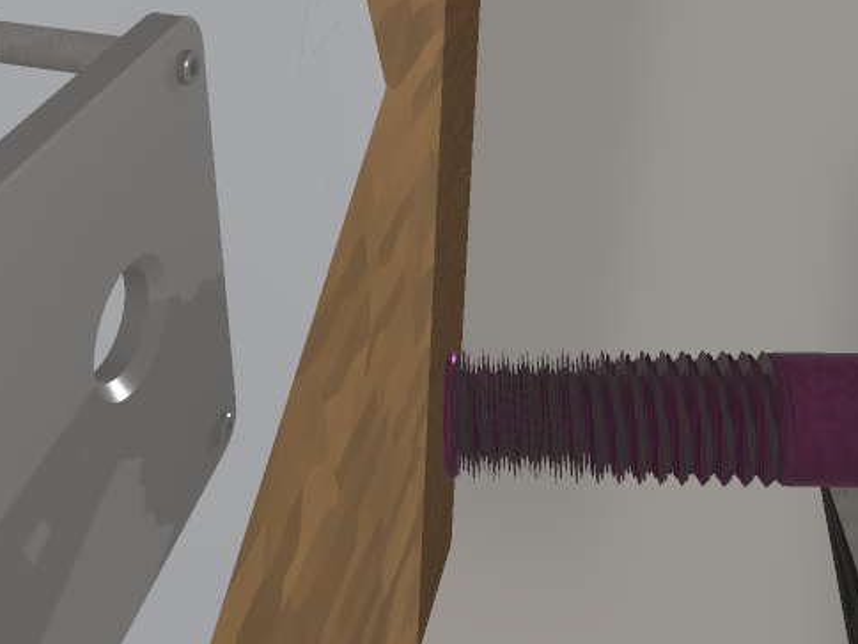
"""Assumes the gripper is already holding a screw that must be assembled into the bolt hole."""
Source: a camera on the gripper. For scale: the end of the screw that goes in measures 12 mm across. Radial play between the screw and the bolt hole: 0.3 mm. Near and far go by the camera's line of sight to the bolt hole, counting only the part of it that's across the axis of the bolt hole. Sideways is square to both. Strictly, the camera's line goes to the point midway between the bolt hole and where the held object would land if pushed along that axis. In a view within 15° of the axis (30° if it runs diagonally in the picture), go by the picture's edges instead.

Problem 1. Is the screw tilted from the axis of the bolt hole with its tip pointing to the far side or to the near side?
near side

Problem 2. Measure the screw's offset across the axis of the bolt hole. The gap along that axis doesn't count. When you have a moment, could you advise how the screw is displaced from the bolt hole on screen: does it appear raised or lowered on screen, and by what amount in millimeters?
Lowered, 2.3 mm

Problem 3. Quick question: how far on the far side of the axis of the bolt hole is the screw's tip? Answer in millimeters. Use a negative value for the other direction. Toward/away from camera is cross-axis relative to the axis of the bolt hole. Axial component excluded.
-5.9

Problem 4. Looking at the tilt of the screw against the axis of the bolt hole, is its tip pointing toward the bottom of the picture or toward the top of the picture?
down

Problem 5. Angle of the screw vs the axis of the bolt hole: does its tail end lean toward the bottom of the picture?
no
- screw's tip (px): (447, 413)
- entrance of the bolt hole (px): (133, 326)
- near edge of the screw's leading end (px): (443, 412)
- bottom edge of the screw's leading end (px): (446, 479)
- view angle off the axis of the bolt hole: 65°
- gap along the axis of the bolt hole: 36.8 mm
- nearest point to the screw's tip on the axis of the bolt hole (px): (460, 390)
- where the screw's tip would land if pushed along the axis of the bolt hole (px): (103, 344)
